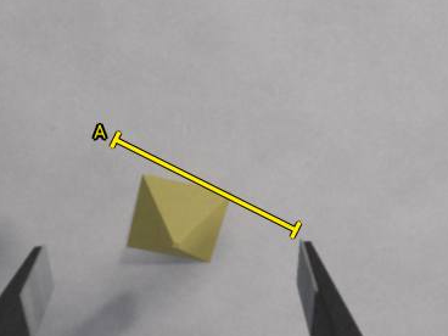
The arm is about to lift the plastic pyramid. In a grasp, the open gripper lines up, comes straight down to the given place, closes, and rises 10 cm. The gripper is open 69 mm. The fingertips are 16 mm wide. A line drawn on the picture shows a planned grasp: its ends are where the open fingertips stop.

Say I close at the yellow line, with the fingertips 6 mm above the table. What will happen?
The fingers miss it, and close on air.
